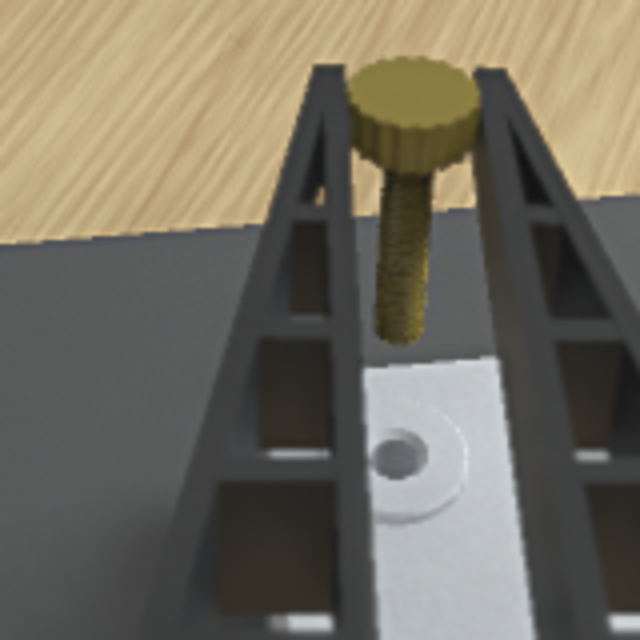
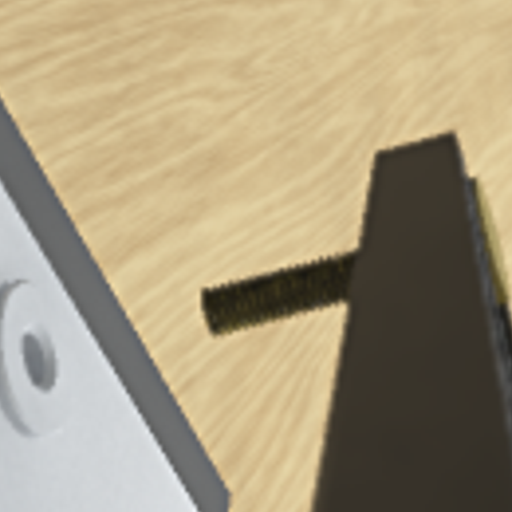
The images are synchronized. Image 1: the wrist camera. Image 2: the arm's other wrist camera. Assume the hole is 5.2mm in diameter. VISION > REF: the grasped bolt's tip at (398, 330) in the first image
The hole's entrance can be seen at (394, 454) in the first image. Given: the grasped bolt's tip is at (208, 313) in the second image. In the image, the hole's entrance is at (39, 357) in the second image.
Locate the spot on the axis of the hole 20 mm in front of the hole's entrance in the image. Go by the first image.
(399, 320)
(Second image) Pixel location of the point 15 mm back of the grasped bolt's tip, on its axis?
(361, 273)
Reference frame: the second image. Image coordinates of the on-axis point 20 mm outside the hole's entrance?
(233, 315)
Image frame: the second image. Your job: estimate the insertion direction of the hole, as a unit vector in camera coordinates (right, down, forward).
[-0.95, 0.22, 0.24]
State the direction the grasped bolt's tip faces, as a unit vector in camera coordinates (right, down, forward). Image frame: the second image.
[-0.96, 0.26, 0.12]
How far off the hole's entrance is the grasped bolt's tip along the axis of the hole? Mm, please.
17 mm
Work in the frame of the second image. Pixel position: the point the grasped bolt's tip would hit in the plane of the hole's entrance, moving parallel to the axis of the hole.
(42, 349)
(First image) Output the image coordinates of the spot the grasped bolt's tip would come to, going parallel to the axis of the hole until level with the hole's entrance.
(394, 445)
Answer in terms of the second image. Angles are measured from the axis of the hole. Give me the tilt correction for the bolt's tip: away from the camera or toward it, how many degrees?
Away from the camera, 6.9°
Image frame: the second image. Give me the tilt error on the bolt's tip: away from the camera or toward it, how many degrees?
Toward the camera, 6.9°
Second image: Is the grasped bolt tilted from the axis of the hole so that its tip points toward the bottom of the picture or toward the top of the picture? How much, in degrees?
down, 2.5 degrees
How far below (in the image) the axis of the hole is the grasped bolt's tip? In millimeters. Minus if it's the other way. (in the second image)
-1
